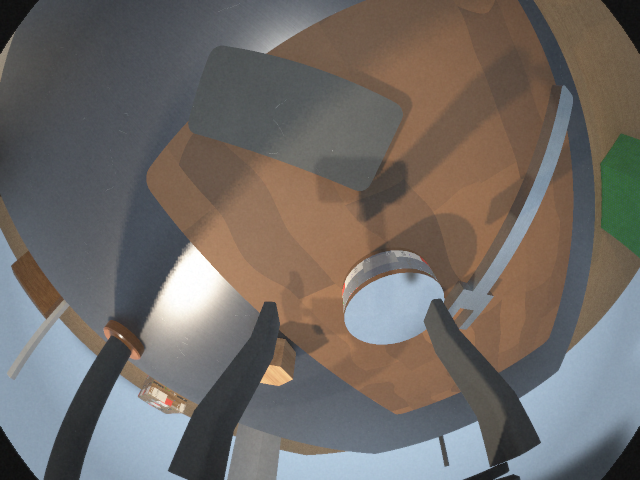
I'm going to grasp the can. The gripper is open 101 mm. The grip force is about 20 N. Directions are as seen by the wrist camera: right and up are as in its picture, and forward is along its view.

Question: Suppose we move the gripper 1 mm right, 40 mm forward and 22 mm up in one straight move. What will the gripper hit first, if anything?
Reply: The can

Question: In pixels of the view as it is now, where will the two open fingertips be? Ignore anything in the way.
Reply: [287, 273] and [409, 272]

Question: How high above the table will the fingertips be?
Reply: 12 mm
